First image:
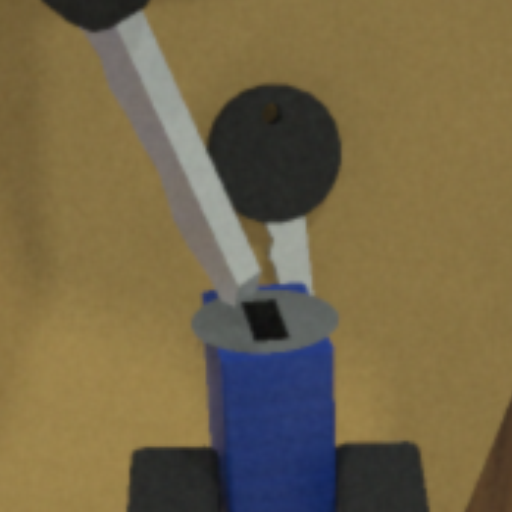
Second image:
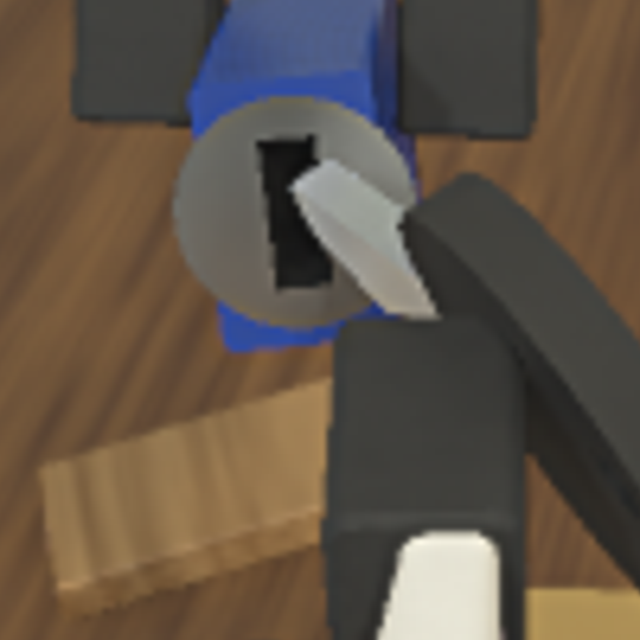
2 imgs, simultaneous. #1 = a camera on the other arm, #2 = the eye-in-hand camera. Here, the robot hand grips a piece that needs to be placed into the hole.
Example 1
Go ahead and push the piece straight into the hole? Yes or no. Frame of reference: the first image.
No. Swing the piece's tail end 20.5 degrees to the right and 2.8 degrees further from the camera, pivoting on its tip. Roll it 24.7 degrees clockwise, as seen from its tail end. Move the piece 2.5 mm to the right and 0.6 mm further from the camera. Then guide it straight in.
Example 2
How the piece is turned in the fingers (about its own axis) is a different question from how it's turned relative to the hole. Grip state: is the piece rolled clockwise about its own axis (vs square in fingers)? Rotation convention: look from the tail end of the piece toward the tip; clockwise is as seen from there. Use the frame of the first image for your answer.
no
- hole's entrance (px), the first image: (265,320)
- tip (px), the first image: (238,295)
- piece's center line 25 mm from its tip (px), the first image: (129,63)
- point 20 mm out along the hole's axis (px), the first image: (257,123)
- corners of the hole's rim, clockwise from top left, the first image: (240,302), (275,299), (290,339), (254,342)
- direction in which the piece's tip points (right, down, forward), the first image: [0.37, 0.77, 0.51]
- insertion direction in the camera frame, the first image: [0.02, 0.87, 0.50]
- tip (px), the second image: (334,218)
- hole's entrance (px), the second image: (295,213)
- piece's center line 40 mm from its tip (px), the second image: (573,402)
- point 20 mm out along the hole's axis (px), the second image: (269,313)
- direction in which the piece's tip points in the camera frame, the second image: [-0.39, -0.27, 0.88]
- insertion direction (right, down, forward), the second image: [-0.04, -0.32, 0.95]
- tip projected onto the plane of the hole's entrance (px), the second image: (337,205)
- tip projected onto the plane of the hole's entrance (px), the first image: (240,324)
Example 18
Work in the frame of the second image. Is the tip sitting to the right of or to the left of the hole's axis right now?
right
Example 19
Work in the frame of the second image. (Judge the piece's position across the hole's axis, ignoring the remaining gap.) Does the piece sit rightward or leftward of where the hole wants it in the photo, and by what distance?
Rightward, 2.3 mm
